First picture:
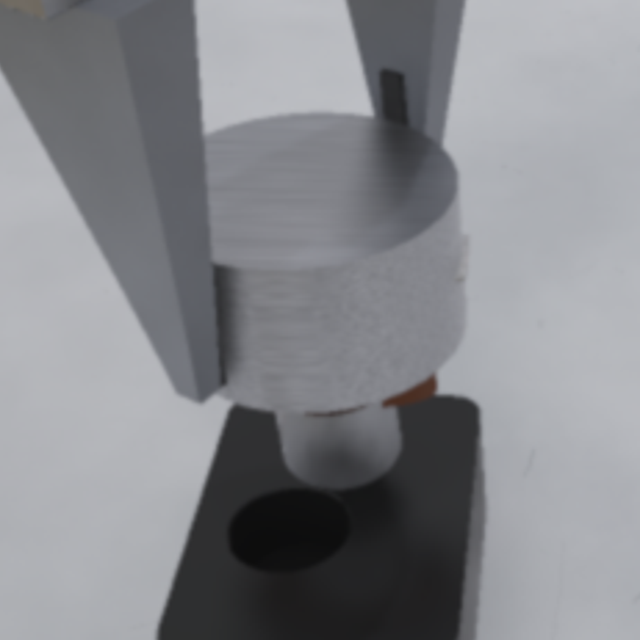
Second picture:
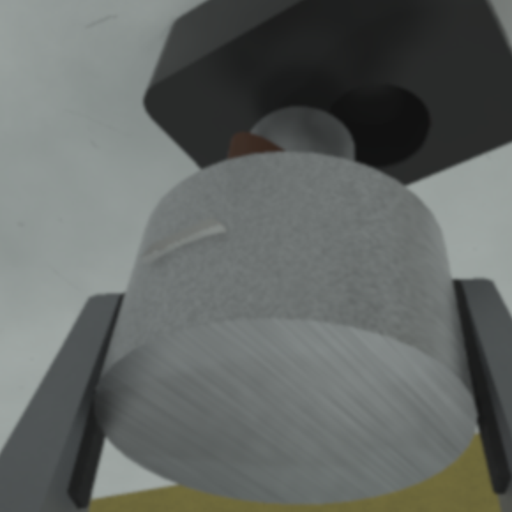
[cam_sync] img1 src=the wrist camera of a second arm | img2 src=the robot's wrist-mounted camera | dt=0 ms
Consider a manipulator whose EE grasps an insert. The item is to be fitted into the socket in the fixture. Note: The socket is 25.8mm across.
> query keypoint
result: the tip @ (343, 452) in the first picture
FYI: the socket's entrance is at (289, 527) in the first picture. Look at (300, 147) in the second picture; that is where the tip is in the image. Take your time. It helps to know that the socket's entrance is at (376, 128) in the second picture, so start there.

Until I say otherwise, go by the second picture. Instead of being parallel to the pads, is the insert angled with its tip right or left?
Right
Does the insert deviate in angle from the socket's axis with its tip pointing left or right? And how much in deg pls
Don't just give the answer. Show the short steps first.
Tip at (300, 147)
50 mm back along its center line: (290, 331)
If it were straight, that would be at (290, 331)
The difference has a component of 0.0 px right
At about 5.7 px/mm, that's 0.0 / 5.7 = 0.0 mm
Its back end leans asin(0.0 / 50) = 0° that way
=> 0°
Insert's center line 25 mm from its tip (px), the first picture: (329, 362)
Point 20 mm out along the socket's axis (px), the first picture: (276, 459)
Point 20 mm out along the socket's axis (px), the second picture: (381, 184)
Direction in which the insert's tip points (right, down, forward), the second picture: [0.03, -0.65, 0.76]
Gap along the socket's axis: 8.2 mm
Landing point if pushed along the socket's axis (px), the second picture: (301, 126)
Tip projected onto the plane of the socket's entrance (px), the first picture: (347, 479)
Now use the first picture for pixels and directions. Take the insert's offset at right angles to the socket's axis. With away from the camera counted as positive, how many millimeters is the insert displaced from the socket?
12.2 mm
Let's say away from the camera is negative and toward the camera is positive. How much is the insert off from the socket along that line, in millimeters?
-12.2 mm
